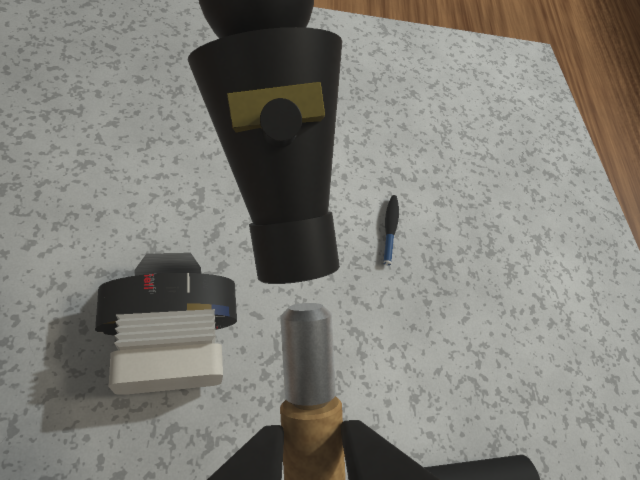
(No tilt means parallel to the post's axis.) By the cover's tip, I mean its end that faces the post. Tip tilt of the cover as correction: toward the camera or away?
As correction, the tip should be tilted 3.0° toward the camera.
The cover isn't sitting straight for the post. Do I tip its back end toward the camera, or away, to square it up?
Away
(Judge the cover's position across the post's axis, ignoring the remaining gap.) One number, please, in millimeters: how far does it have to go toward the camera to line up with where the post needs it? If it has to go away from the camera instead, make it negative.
-1.5 mm
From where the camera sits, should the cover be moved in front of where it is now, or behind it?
behind
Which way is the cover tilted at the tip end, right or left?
Right
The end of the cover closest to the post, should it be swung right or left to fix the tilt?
It should be swung left.
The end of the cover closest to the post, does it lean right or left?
It leans right.
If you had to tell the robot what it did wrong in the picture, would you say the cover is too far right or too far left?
I'd say it's too far left.
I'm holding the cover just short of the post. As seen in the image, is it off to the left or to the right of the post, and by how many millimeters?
To the left, 0.9 mm
